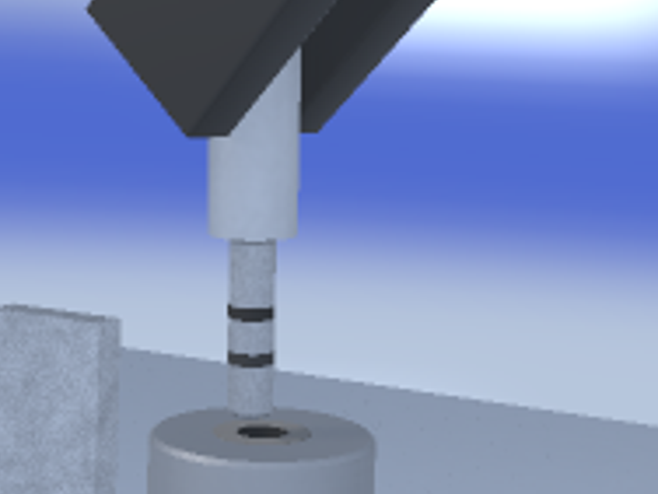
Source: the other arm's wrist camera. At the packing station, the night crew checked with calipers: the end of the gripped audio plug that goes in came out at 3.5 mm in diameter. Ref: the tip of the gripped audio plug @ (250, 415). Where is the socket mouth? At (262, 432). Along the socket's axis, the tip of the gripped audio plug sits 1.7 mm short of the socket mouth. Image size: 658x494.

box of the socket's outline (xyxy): [236, 425, 288, 439]
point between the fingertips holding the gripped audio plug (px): (207, 73)
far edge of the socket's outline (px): (262, 425)
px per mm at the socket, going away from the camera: 3.3
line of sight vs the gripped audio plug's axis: 74.0°
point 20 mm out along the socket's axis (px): (269, 173)
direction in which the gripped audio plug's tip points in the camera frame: [-0.01, 0.97, 0.23]
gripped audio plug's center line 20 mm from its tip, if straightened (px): (257, 152)
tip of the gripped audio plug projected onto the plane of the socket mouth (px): (249, 437)
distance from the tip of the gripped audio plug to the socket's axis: 1.8 mm
